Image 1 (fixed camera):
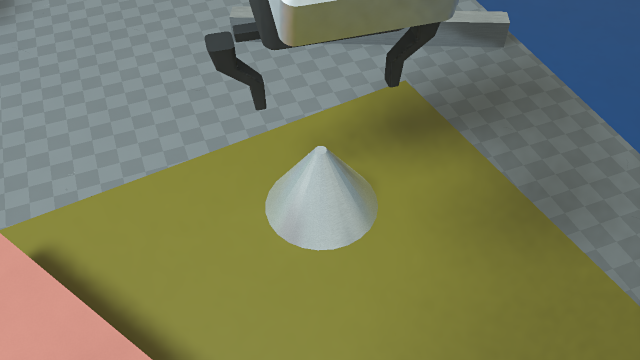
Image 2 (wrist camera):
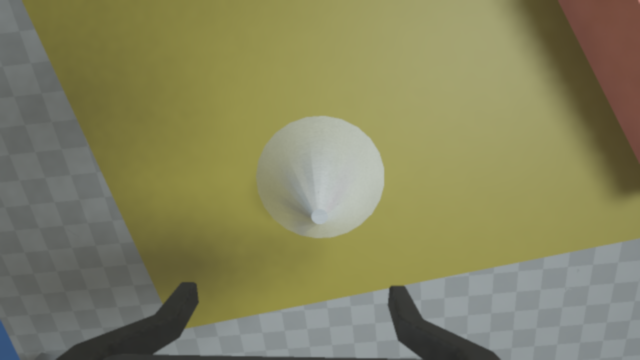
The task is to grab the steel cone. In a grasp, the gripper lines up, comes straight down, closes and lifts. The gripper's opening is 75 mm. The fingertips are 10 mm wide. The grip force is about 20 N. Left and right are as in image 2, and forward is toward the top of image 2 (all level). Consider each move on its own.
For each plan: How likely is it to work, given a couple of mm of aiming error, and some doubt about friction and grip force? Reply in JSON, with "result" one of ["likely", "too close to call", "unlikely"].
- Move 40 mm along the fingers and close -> {"result": "unlikely"}
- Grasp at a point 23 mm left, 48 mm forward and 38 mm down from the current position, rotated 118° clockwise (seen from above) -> {"result": "unlikely"}
